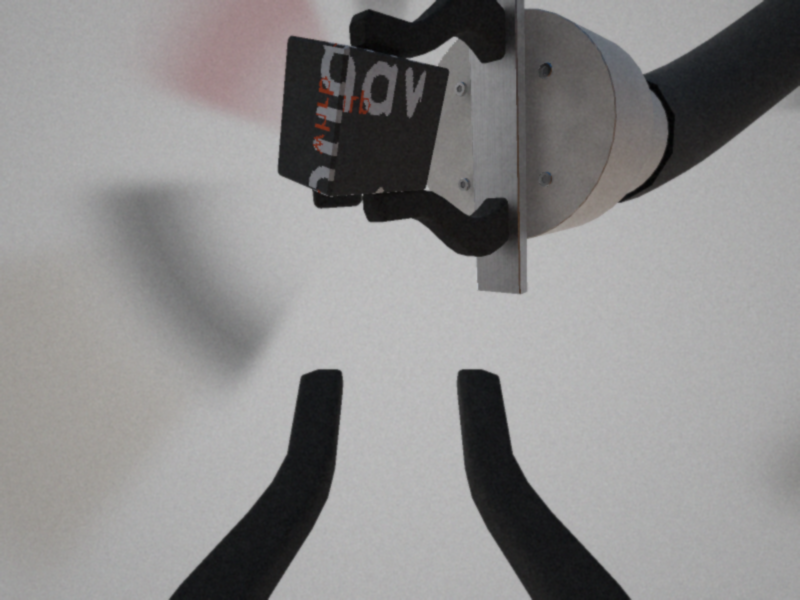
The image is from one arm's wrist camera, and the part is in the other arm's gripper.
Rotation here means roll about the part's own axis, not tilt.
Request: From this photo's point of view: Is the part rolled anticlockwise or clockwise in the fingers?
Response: clockwise
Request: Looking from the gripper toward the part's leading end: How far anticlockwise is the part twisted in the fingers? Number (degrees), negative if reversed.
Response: 18.5
